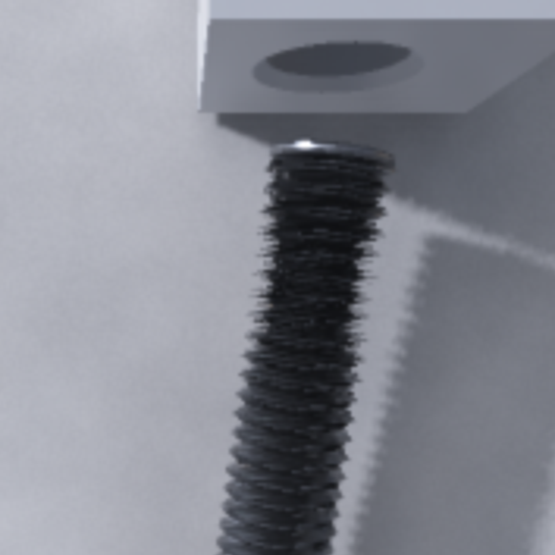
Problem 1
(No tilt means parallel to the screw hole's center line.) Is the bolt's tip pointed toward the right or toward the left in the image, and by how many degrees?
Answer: Toward the right, 7°
